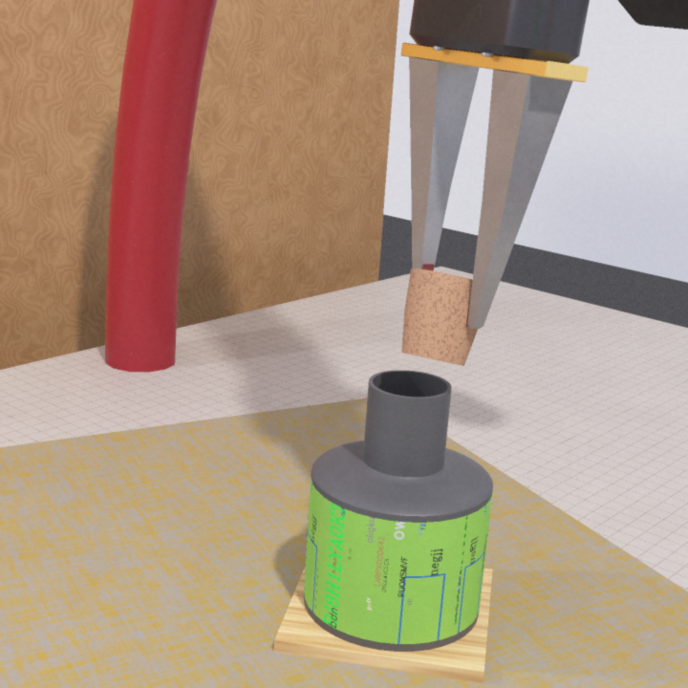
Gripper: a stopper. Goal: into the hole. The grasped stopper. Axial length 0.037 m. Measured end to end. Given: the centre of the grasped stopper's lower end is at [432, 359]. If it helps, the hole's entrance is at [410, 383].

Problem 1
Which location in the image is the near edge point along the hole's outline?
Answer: [408, 396]
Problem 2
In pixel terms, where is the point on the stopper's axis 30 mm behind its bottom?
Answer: [447, 292]
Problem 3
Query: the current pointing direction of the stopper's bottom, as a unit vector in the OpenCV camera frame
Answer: [-0.21, 0.98, 0.01]
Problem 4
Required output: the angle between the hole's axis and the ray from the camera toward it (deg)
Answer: 71°
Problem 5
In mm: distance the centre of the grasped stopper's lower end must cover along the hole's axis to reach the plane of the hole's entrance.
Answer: 16.5 mm
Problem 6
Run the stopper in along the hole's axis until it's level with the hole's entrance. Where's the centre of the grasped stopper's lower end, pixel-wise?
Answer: [429, 394]
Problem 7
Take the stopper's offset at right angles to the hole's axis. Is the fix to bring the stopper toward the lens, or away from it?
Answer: Away from the lens, 11.9 mm.
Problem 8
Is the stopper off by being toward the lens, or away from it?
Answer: Toward the lens, 11.9 mm.
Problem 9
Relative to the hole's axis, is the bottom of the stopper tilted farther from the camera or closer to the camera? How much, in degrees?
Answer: closer, 17°
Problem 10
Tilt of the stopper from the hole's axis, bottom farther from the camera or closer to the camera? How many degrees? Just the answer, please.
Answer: closer, 17°
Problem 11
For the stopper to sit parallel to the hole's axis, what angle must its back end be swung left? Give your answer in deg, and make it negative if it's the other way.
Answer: 7
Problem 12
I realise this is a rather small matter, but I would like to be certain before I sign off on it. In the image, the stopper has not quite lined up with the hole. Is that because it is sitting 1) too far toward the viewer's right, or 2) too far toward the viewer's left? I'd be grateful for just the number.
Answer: 1
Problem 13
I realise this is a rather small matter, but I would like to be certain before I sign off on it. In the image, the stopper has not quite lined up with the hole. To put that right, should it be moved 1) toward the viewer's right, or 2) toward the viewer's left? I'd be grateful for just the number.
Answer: 2
